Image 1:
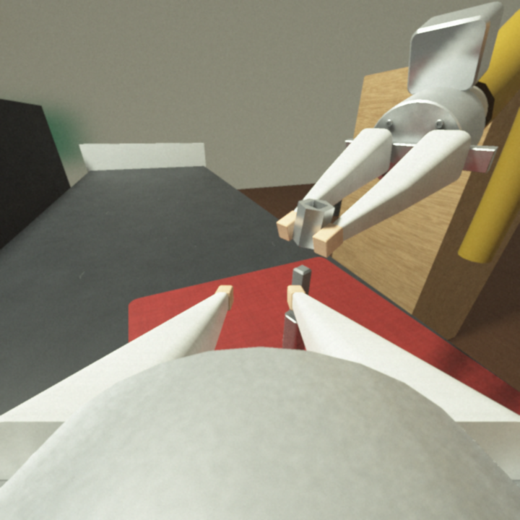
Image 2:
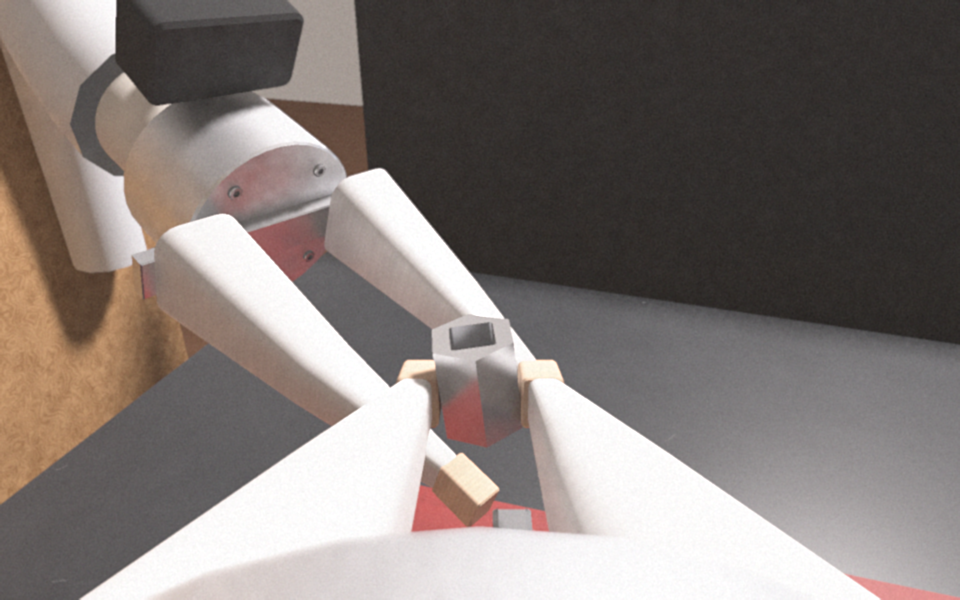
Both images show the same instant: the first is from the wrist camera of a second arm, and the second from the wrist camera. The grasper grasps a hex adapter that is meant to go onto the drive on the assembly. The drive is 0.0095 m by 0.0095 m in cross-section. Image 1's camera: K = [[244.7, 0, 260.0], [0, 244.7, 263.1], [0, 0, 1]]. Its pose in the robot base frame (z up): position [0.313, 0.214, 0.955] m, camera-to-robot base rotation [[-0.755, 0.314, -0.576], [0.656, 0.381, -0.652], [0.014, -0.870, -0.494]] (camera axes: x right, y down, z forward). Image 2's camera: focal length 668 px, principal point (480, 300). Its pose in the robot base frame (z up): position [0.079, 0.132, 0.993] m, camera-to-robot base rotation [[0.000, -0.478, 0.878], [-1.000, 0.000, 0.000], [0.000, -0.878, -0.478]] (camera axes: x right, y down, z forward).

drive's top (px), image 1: (302, 268)
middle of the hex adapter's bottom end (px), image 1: (308, 241)
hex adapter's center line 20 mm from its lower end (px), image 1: (315, 210)
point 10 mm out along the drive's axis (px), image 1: (304, 255)
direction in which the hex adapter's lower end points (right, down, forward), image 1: [-0.08, 0.82, 0.56]
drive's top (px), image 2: (512, 520)
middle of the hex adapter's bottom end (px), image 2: (483, 420)
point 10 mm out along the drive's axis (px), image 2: (513, 489)
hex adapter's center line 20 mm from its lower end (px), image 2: (473, 348)
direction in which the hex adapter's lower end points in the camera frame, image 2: [0.11, 0.88, 0.47]
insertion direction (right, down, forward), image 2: [0.00, 0.88, 0.48]
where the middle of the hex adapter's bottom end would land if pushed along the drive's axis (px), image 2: (483, 498)
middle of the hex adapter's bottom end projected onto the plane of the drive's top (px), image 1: (304, 276)

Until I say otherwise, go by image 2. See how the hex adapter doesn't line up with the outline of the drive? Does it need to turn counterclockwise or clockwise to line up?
clockwise

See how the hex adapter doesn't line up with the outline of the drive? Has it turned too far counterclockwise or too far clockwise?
counterclockwise

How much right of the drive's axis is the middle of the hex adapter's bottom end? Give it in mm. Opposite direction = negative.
-7.3

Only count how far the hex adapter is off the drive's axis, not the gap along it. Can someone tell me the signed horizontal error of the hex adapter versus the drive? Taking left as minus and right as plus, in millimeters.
-7.3 mm

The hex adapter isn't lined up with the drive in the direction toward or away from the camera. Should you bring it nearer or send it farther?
Nearer

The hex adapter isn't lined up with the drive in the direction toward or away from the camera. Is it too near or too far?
Too far

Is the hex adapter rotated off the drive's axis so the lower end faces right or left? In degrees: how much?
right, 6°

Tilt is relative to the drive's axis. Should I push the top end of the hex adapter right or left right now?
Right

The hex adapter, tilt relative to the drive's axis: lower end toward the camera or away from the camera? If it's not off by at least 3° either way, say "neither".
neither
